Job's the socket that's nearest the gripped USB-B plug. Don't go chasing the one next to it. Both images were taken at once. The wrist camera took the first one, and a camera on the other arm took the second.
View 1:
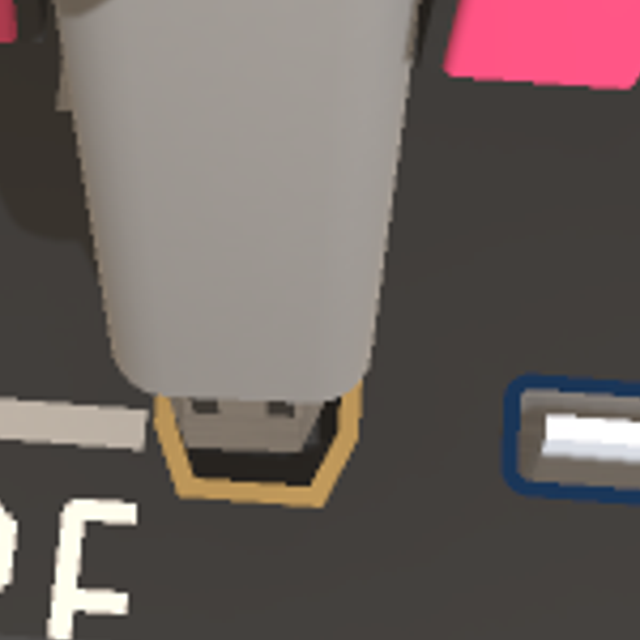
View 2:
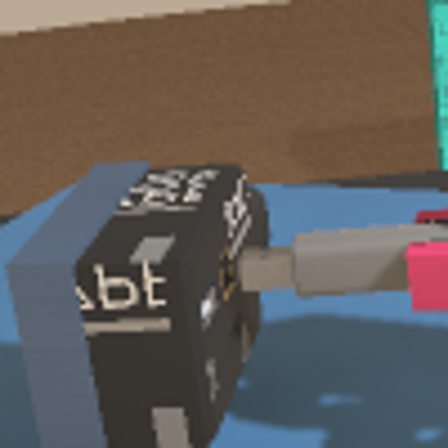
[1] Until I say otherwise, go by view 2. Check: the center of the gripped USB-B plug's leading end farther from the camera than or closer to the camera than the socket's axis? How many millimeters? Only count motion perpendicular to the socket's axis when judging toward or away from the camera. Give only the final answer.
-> farther, 1 mm

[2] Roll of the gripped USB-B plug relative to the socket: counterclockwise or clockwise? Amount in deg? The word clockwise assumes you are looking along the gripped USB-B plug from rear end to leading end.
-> counterclockwise, 1.7 degrees

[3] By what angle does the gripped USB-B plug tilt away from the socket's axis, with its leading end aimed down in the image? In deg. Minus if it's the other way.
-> 1.4

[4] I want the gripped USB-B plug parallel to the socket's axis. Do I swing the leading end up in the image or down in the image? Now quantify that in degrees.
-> up, 1.4 degrees

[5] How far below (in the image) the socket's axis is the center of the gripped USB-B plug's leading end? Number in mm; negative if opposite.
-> 0

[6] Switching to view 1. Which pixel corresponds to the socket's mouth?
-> (257, 413)

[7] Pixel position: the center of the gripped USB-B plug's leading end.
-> (246, 384)

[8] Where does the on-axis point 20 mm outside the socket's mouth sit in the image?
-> (265, 221)

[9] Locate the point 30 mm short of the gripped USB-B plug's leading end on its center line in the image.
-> (243, 45)

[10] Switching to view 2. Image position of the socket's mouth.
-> (226, 271)

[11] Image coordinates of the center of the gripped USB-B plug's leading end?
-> (242, 269)

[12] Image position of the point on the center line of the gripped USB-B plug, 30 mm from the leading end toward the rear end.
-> (378, 259)

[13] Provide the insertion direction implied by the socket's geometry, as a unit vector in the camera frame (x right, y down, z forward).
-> [-1.00, 0.04, 0.07]

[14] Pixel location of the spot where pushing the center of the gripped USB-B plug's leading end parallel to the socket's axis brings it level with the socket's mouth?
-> (227, 270)

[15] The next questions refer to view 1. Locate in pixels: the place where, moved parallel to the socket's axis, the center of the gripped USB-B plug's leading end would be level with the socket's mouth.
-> (246, 412)

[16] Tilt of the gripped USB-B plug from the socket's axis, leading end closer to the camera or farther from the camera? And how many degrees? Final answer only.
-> farther, 1.1 degrees
